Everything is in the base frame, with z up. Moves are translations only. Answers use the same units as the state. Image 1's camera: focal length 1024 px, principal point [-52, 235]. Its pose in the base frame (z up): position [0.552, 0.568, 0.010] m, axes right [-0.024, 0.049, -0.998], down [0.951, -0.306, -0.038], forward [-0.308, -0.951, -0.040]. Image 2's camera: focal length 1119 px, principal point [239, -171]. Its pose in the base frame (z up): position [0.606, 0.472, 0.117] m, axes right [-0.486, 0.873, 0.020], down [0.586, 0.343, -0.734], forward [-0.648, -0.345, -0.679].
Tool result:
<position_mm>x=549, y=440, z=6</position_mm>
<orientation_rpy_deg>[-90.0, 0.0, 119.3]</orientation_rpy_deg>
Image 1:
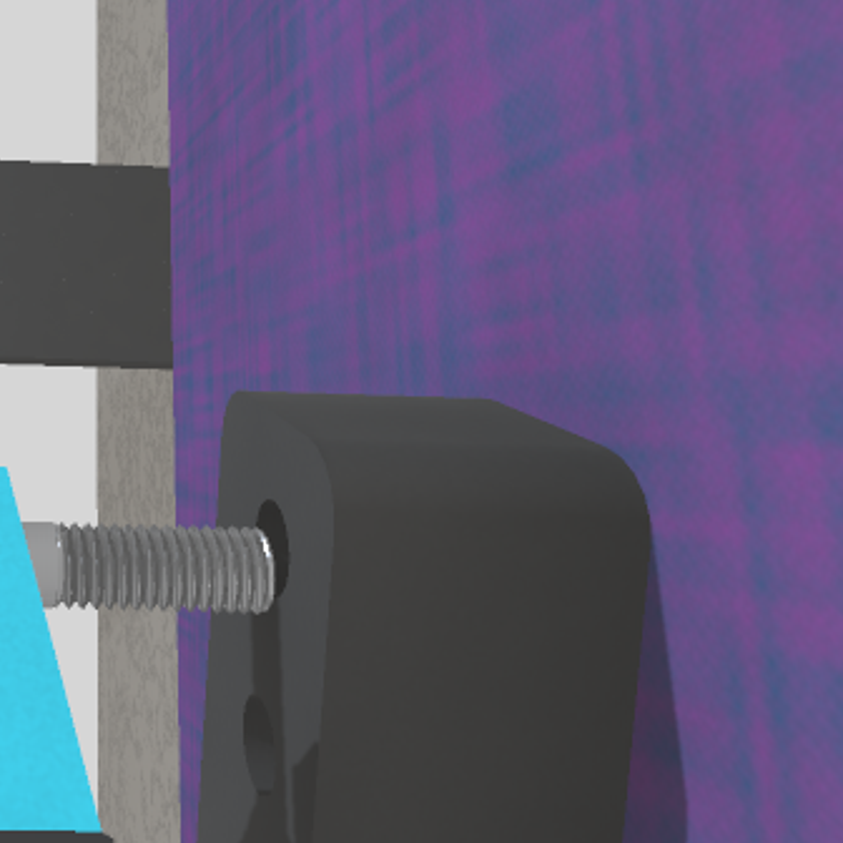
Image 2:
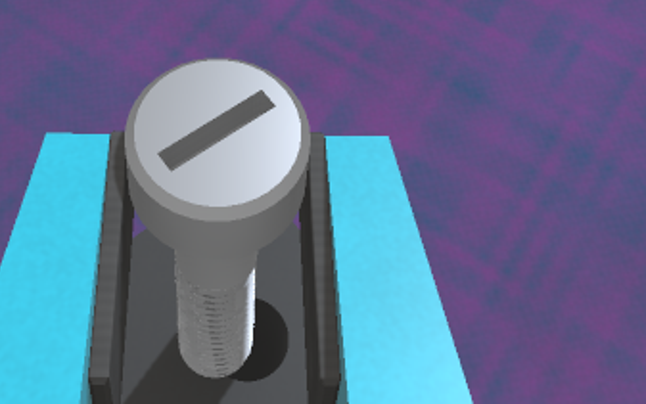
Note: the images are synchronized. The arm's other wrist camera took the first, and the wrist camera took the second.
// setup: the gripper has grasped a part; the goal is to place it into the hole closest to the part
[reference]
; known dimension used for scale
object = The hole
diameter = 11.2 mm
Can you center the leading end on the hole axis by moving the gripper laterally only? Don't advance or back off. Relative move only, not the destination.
x=-2, y=3, z=0
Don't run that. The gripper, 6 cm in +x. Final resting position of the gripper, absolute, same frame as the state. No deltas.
x=609, y=440, z=6
